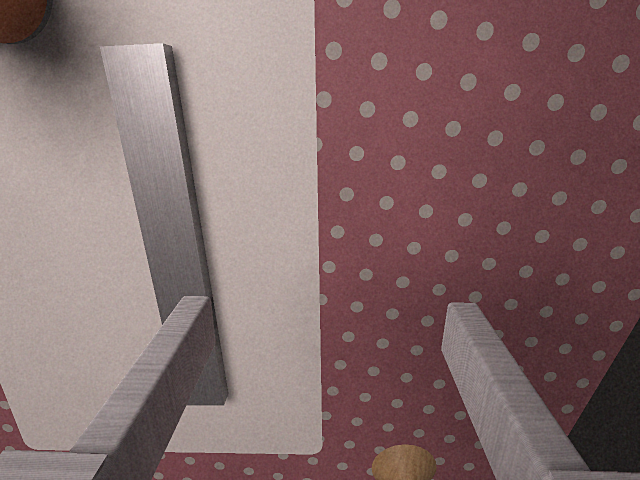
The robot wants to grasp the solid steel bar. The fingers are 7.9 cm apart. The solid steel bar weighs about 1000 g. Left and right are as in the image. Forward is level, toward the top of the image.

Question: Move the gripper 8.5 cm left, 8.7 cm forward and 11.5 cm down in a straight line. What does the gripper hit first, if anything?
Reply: Nothing
